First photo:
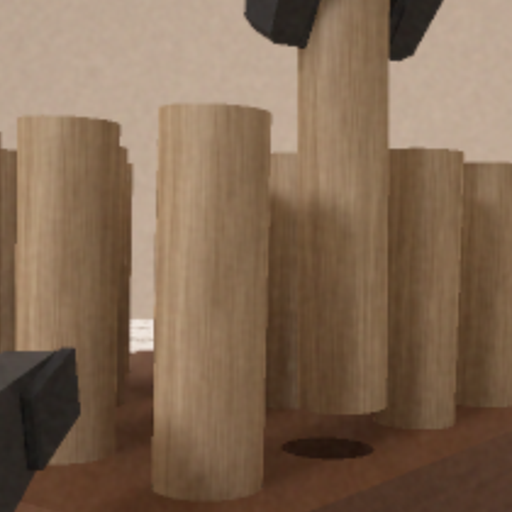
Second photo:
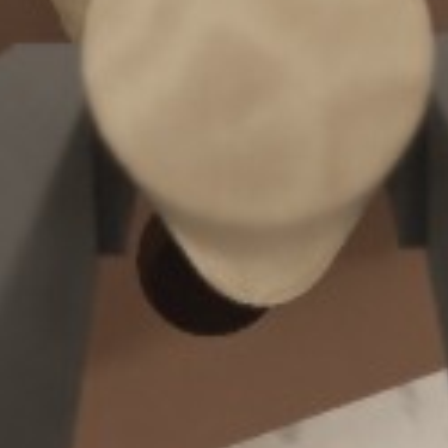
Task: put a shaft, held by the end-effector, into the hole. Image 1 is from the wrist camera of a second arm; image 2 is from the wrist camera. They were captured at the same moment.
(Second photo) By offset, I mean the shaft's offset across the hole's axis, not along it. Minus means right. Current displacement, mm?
-5.2 mm
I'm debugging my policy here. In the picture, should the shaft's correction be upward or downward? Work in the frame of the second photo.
Downward
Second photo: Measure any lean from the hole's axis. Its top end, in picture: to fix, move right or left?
right
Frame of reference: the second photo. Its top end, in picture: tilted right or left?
left
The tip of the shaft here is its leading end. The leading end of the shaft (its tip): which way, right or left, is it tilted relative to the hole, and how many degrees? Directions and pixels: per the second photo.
Right, 2.1°
